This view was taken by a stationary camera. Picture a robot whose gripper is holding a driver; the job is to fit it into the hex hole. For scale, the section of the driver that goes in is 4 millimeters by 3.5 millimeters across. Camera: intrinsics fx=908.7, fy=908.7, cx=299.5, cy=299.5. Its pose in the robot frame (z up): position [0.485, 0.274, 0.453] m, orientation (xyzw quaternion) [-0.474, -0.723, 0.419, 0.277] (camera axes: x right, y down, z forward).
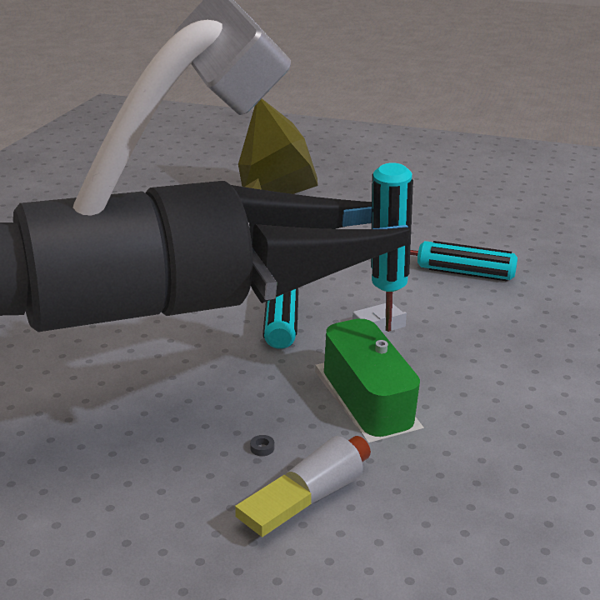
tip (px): (388, 330)
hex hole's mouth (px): (381, 343)
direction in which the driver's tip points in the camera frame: [0.03, 0.82, 0.57]
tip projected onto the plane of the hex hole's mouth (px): (387, 337)
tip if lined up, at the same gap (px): (382, 336)

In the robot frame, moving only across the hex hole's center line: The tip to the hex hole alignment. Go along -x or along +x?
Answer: +x

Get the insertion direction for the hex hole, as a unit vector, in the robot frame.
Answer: [-0.05, -0.05, -1.00]

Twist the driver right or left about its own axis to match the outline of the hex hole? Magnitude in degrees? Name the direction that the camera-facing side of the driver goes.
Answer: Unclear from this view: probably between 29° left and 32° right. A closer look or another angle would help.

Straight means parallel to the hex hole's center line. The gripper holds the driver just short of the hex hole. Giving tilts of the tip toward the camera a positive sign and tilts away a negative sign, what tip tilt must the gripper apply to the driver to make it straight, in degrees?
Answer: +2°

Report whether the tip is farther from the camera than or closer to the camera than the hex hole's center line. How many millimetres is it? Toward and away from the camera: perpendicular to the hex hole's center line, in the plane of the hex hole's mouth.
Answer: farther, 7.5 mm

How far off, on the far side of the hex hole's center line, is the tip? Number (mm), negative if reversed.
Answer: 7.5

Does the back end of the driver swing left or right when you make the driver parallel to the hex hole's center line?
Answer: right

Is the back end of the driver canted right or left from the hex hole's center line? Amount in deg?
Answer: left, 4°
